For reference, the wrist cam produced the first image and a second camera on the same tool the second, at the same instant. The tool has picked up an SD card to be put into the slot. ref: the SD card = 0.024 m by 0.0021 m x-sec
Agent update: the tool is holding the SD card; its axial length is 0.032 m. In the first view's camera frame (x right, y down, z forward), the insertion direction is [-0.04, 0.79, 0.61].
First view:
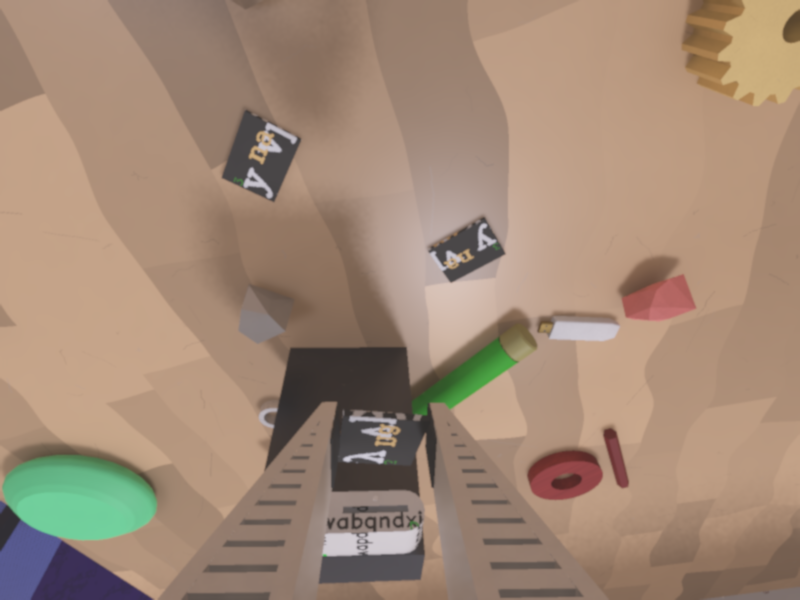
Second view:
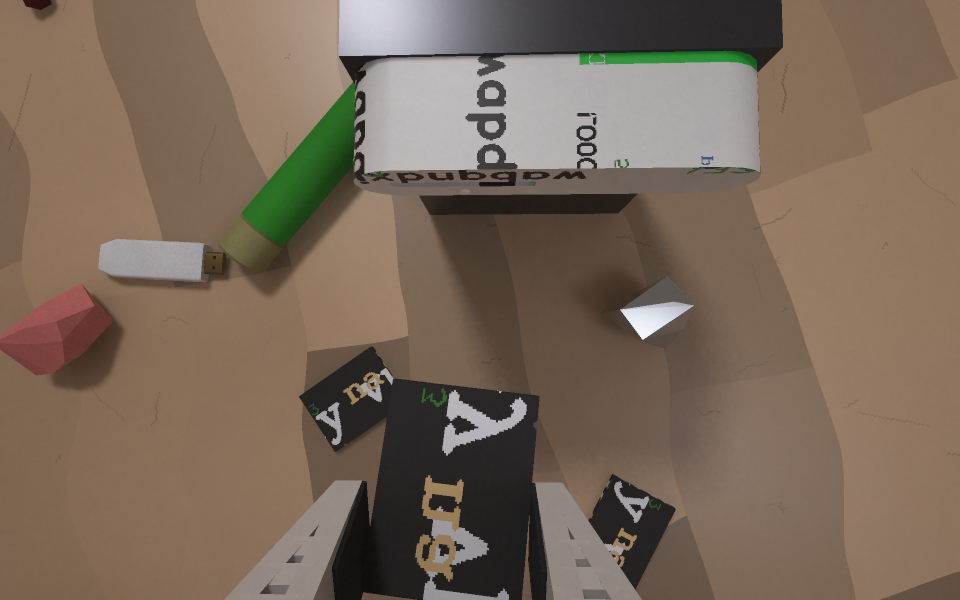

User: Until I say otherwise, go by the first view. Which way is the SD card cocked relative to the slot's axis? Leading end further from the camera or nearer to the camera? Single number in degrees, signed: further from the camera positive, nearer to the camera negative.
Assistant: +11

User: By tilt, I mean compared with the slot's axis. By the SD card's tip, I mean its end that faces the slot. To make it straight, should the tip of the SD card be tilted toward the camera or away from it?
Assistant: The tip should be tilted 11° toward the camera.

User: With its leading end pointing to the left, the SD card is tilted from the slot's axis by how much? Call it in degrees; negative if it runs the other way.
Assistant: +6

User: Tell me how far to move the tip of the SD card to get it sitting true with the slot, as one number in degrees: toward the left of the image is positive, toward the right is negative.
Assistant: -6°

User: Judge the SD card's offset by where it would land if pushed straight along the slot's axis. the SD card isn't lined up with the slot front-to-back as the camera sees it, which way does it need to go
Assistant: back, away from the camera

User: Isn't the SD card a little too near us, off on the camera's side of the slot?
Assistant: Yes

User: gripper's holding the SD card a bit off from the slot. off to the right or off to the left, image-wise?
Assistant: to the left

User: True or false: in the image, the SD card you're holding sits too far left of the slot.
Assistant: True

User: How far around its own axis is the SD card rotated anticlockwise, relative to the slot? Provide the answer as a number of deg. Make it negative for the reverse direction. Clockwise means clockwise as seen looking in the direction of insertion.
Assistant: -1
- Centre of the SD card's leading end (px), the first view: [374, 460]
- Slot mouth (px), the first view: [375, 509]
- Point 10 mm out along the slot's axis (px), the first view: [375, 495]
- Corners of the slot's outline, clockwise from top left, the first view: [343, 506], [408, 504], [408, 511], [342, 513]
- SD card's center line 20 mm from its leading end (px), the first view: [381, 434]
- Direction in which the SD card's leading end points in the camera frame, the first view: [-0.15, 0.65, 0.74]
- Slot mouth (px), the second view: [463, 184]
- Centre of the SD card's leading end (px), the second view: [466, 387]
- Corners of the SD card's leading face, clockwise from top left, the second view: [393, 378], [539, 395], [538, 396], [395, 379]
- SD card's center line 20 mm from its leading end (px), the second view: [450, 516]
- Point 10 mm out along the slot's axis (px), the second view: [462, 242]
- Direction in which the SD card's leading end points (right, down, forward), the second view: [0.12, -0.96, 0.25]
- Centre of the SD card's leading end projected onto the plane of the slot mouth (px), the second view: [467, 182]
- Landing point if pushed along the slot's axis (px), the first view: [373, 512]
